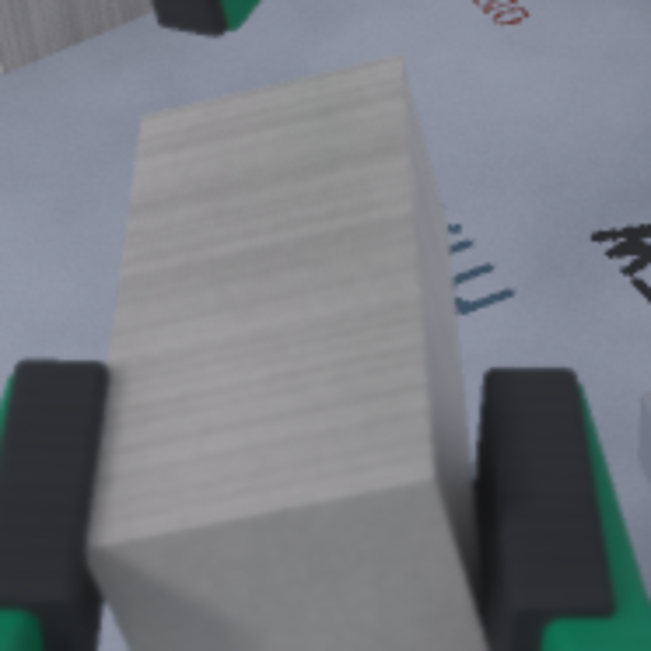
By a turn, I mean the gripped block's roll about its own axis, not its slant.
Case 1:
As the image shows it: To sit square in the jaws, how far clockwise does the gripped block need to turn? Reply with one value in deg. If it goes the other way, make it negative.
16

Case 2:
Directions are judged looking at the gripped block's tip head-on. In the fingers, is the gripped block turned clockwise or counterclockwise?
Clockwise

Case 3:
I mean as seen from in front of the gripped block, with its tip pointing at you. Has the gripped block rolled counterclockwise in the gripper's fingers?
No

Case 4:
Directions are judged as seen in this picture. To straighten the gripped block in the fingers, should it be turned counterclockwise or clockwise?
Clockwise

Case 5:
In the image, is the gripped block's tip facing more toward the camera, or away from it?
Away
